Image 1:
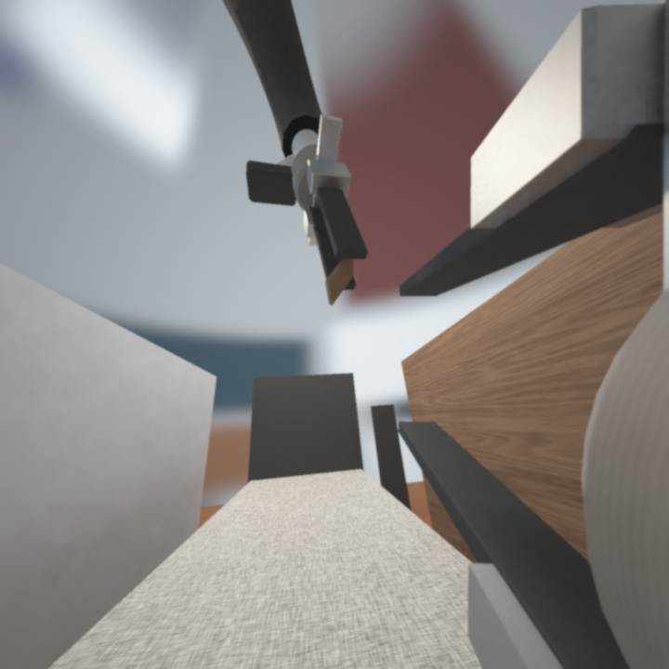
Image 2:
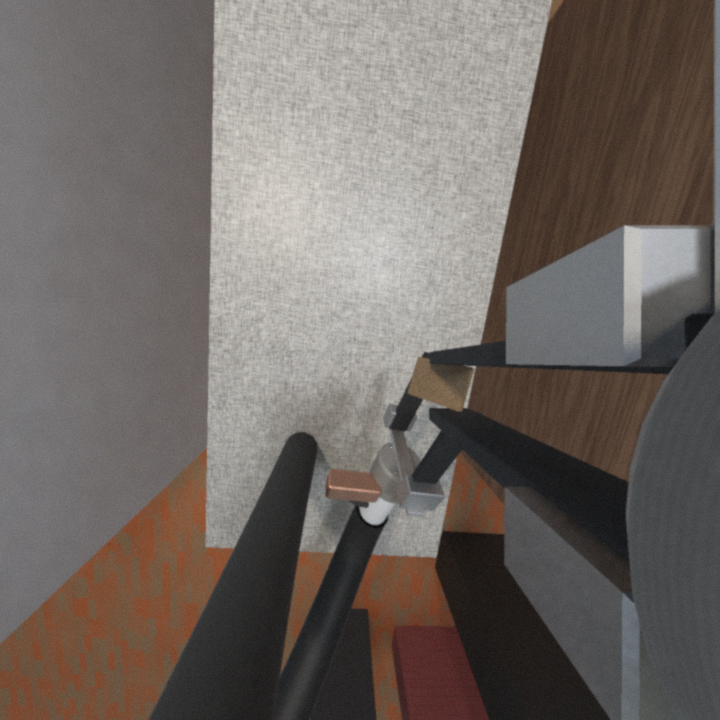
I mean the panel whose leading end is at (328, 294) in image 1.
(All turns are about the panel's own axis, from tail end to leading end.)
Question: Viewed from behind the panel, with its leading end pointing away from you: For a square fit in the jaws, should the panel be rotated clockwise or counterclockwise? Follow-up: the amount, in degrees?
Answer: Counterclockwise, 13 degrees
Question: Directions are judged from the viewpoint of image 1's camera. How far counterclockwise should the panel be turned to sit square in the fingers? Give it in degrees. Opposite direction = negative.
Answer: -13
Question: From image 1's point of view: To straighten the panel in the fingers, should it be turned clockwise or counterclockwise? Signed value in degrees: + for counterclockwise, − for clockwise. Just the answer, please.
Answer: -13
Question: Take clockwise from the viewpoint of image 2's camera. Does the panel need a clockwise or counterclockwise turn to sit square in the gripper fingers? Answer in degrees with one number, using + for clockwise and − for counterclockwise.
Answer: -13
